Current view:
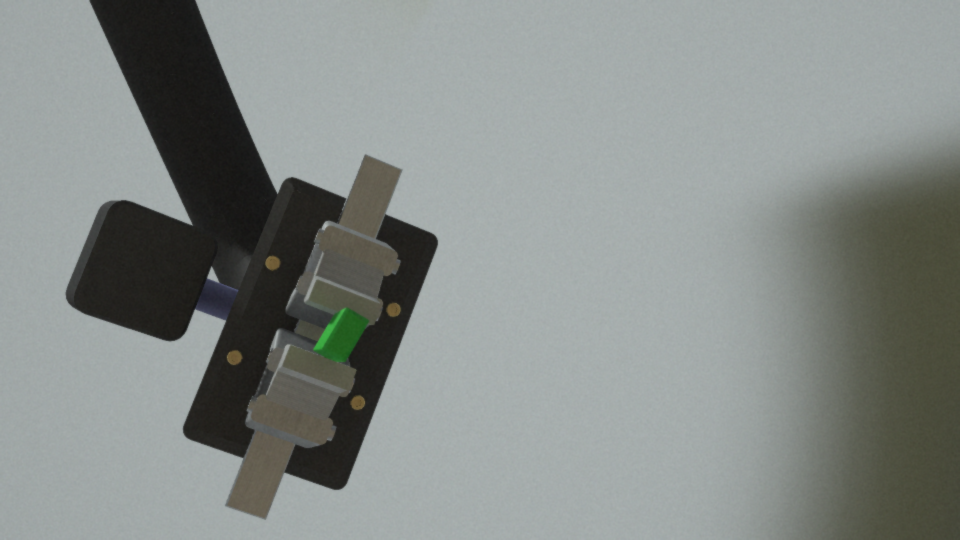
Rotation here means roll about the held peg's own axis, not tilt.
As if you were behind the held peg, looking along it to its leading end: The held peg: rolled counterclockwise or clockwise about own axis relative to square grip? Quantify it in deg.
counterclockwise, 9°
